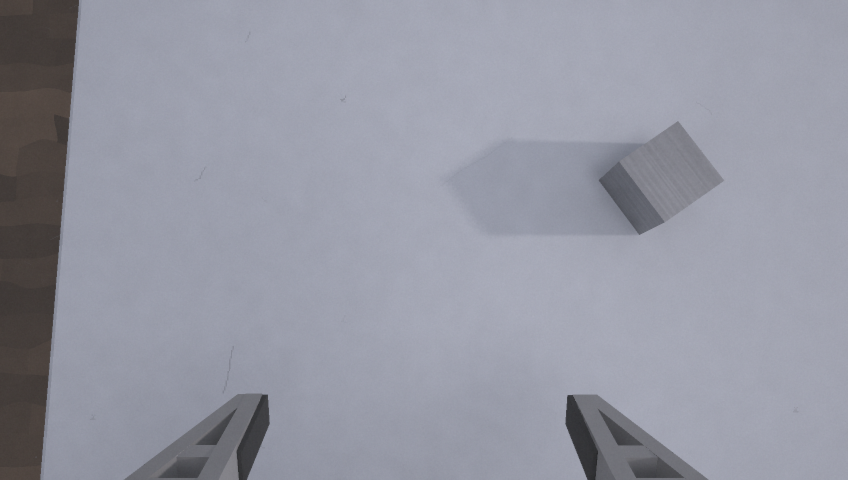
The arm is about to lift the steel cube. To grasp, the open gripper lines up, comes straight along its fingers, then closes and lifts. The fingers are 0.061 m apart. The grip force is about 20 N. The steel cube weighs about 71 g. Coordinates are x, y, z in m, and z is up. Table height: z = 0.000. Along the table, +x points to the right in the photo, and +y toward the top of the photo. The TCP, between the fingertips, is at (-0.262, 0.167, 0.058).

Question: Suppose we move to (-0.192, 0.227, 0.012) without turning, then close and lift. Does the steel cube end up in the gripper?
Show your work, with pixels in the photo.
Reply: Open fingertips: (554, 180) and (764, 181)
Their height above the table: 0.012 m
Way in: clear.
The fingers overlap it by 0.011 m from their tips.
Width at the pads: 0.028 m
Once gripped, the pads press on it about 5° from head-on.
Weight: about 71 g
Center of mass: (657, 180)
The pads can hold that.
Answer: Yes.

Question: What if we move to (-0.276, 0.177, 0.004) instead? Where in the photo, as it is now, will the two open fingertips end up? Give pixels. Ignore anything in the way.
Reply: (262, 356) and (473, 356)

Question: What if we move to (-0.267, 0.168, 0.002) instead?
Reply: (293, 386) and (504, 387)
